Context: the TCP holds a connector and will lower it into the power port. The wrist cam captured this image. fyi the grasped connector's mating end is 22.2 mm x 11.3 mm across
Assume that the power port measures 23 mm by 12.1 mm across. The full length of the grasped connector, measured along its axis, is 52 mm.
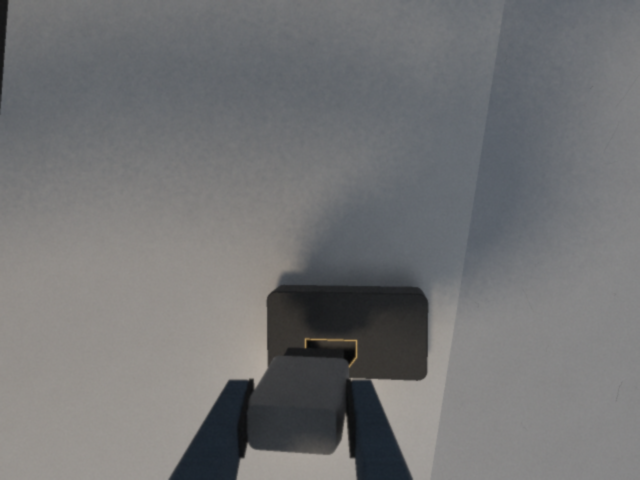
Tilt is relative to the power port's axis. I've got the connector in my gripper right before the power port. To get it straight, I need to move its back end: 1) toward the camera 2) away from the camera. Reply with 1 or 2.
1

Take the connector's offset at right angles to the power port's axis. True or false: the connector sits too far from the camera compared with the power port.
False

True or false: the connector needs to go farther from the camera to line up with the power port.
True

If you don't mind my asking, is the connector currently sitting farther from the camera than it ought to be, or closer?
closer

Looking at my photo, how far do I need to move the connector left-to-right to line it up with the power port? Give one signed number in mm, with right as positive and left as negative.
+5 mm

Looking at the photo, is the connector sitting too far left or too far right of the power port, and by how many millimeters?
Too far left, 5 mm
